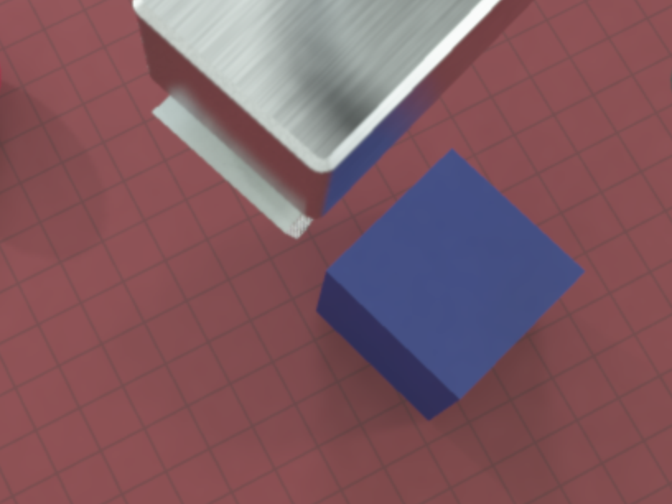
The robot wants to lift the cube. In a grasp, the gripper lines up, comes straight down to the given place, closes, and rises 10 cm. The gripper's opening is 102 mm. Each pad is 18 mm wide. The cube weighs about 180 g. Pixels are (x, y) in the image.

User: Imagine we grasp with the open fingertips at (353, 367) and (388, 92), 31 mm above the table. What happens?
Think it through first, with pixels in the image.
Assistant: Way in: clear.
The fingers overlap it by 28 mm from their tips.
They meet a corner or a slope.
That's too steep for friction to hold.
Answer: It slips out as the fingers close.
